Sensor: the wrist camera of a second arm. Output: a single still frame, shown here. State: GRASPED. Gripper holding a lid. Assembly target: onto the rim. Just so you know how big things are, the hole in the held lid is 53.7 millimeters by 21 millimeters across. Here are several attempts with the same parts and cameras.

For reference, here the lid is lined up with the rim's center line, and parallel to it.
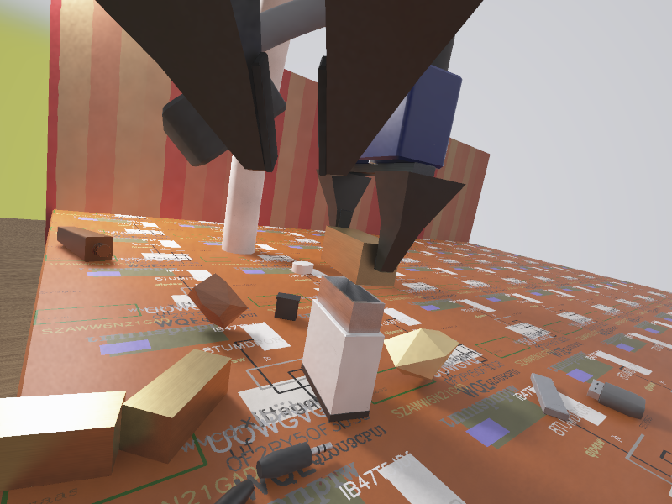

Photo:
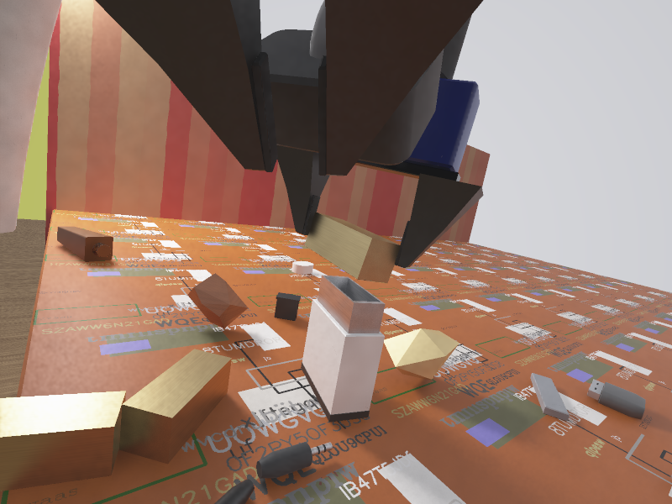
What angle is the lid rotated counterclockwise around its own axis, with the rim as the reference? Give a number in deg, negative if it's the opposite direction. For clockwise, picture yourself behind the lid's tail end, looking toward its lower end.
14

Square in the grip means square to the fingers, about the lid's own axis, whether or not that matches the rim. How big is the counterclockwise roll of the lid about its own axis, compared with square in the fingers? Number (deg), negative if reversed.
-27

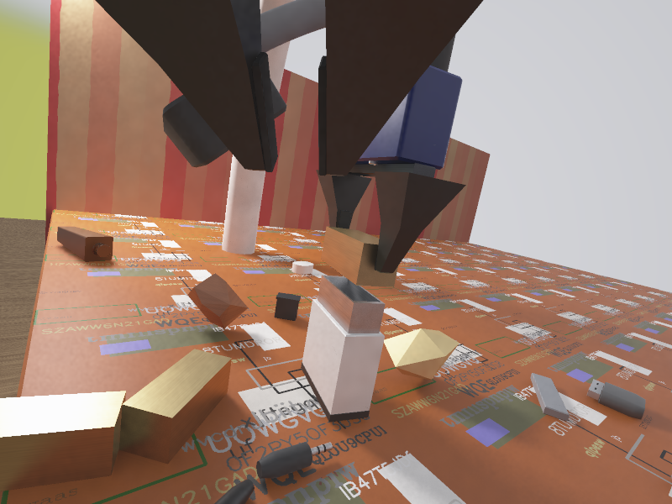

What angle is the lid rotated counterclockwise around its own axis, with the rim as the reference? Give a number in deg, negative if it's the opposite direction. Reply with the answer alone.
0

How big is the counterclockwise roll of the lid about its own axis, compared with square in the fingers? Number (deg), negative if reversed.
0

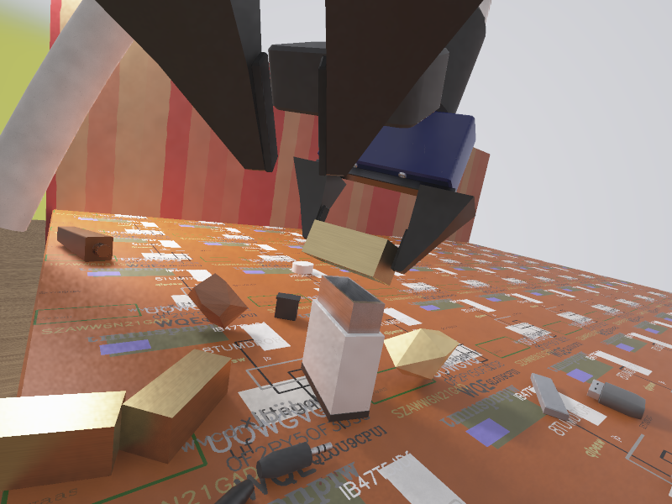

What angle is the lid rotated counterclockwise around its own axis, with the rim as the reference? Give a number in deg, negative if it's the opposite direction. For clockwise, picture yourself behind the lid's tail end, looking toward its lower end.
29

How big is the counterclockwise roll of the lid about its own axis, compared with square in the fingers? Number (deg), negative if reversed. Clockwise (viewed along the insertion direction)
-9

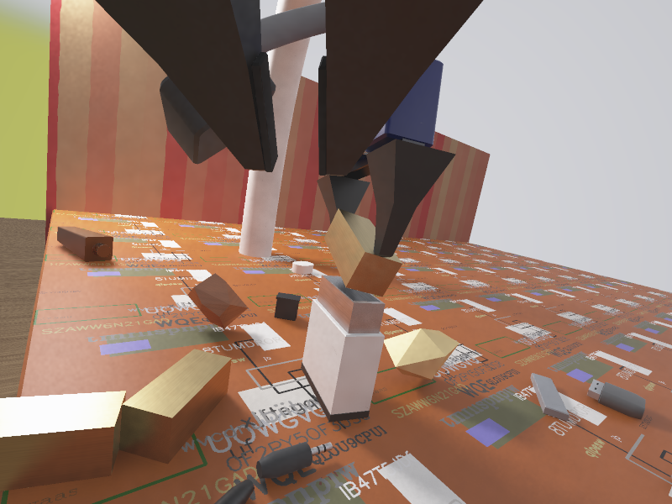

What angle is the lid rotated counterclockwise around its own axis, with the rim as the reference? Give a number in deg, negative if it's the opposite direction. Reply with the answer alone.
-3

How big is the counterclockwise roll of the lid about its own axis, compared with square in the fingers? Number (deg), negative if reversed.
5

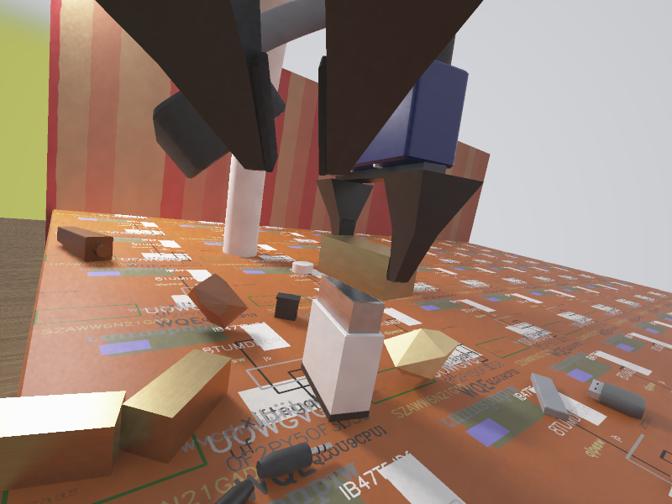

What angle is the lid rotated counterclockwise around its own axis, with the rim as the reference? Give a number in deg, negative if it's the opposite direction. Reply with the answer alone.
17

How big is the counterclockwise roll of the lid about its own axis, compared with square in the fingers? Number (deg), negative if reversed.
17

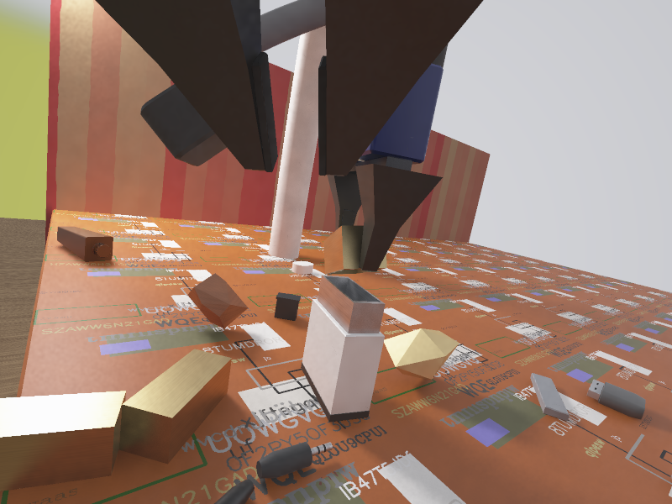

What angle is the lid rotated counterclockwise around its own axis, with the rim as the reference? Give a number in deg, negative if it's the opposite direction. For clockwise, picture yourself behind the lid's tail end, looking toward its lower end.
-12

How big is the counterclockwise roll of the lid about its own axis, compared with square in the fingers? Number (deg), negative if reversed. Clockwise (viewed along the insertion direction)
1

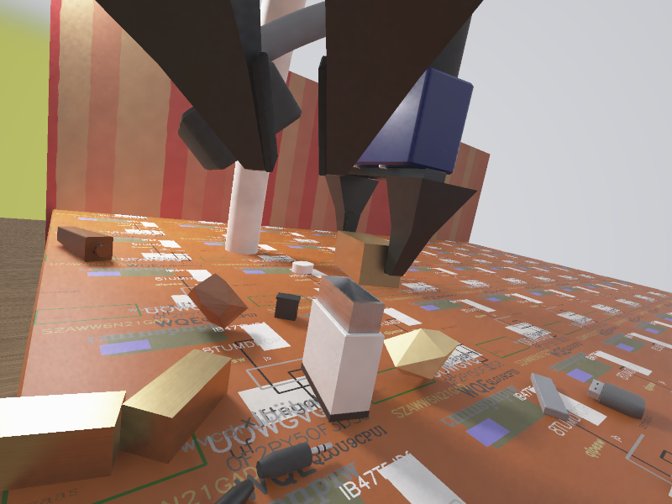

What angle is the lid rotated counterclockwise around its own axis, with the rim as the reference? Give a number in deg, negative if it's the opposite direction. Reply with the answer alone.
-8

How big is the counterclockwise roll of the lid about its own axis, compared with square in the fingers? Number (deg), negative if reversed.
-8
